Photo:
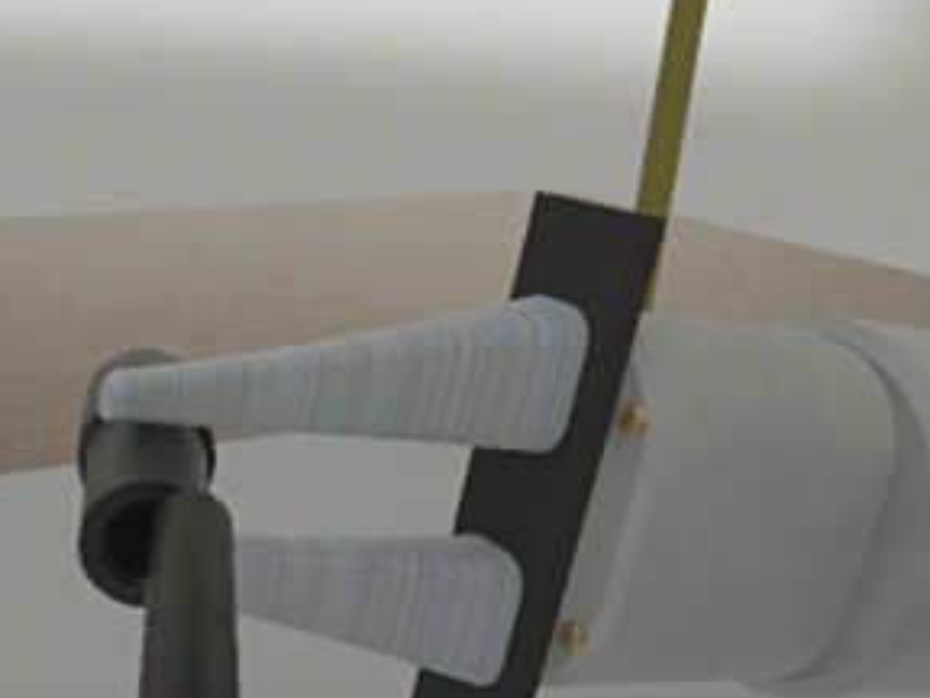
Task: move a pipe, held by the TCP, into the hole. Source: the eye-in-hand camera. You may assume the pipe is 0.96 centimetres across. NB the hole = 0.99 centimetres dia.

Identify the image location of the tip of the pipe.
(192, 527)
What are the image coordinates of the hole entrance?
(147, 545)
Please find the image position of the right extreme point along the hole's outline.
(188, 543)
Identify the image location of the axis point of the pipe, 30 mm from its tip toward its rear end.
(189, 662)
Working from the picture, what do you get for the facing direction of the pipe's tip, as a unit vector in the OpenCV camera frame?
[0.01, -0.42, 0.91]
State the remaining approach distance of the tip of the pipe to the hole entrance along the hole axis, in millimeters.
1.6 mm
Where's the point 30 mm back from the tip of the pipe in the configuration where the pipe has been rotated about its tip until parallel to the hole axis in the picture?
(203, 644)
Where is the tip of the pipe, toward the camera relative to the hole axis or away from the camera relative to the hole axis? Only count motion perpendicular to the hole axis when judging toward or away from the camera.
Toward
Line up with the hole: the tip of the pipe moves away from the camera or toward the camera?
Away
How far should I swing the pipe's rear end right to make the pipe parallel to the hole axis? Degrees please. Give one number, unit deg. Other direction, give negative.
+3
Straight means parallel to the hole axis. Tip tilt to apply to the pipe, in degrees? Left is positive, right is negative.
+3°
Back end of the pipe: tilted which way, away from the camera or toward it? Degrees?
Away from the camera, 4°
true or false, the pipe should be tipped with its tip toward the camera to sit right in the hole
false
